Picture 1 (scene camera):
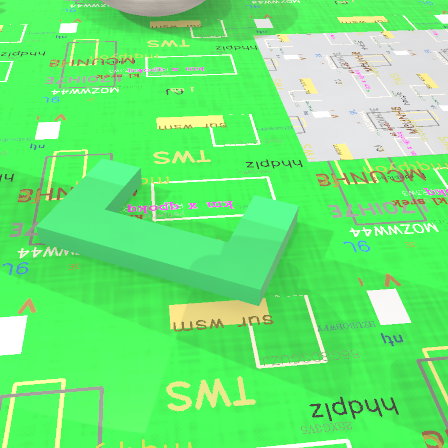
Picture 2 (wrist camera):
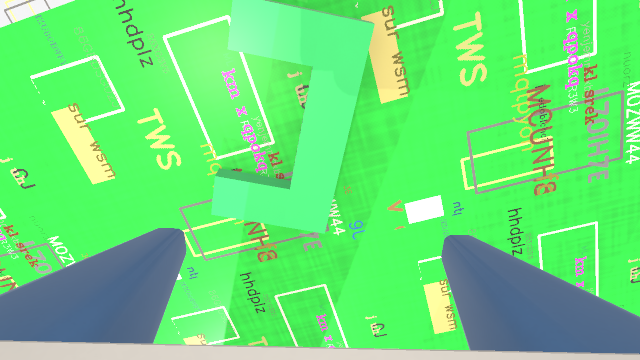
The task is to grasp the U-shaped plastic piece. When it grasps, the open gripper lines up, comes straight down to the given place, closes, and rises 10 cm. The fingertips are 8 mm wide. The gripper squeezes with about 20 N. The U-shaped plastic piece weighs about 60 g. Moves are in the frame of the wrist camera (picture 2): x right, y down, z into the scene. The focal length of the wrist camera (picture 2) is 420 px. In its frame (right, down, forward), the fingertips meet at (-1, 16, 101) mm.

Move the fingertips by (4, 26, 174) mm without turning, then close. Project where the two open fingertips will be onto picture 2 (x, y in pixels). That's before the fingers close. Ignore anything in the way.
(277, 243) and (371, 245)

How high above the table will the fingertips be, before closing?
5 mm

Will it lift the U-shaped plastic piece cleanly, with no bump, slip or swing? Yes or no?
No

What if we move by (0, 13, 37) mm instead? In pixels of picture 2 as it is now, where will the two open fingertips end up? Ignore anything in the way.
(221, 266) and (410, 270)

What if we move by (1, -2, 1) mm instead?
(189, 231) and (444, 237)

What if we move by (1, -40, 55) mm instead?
(235, 111) and (401, 116)

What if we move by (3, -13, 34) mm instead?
(227, 185) and (419, 189)
